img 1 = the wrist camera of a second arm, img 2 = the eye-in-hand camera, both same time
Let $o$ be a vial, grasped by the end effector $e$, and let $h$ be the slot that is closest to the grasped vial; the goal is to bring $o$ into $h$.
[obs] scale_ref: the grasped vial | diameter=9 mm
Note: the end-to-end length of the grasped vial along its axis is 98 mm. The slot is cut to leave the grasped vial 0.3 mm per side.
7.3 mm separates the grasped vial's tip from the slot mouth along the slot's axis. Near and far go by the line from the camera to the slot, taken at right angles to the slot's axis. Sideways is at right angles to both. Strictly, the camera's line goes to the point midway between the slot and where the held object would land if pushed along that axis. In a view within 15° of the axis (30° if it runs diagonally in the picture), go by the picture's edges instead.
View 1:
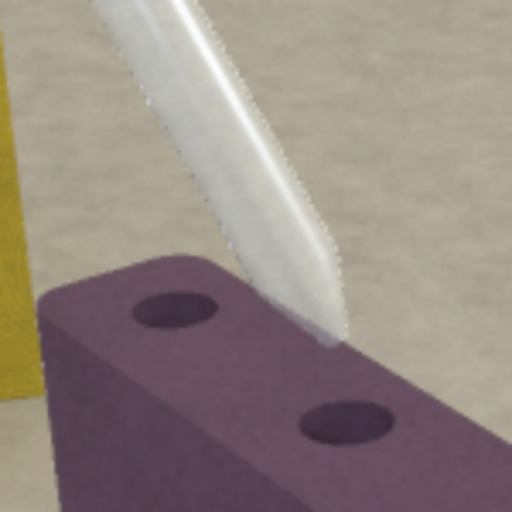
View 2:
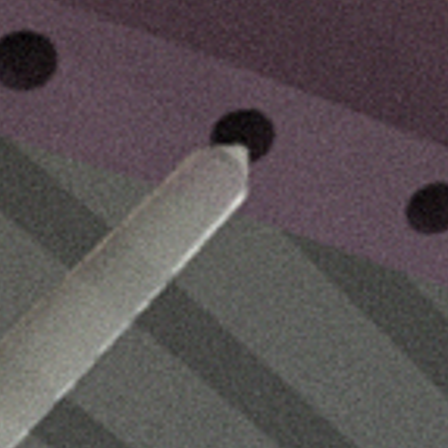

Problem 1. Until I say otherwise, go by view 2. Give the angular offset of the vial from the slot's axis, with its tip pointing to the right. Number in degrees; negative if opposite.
31.5
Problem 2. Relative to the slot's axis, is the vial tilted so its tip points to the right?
yes
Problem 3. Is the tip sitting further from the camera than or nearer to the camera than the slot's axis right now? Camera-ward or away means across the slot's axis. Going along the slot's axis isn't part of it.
nearer
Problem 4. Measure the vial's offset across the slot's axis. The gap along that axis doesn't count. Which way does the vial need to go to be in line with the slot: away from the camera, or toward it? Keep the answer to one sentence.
It needs to go away from the camera.
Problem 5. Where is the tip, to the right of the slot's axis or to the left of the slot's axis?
left
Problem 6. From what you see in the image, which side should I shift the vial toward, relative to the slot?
The right
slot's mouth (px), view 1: (346, 422)
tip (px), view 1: (339, 343)
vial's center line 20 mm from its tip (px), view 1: (235, 162)
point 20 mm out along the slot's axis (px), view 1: (337, 232)
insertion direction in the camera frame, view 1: [0.06, 0.85, 0.53]
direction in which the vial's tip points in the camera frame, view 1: [0.50, 0.86, 0.12]
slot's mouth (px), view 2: (242, 137)
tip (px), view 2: (240, 152)
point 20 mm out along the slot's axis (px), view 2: (271, 216)
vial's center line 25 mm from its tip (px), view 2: (159, 237)
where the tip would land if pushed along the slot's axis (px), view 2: (230, 125)
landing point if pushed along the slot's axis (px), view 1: (342, 410)
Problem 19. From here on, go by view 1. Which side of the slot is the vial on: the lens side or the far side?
the far side
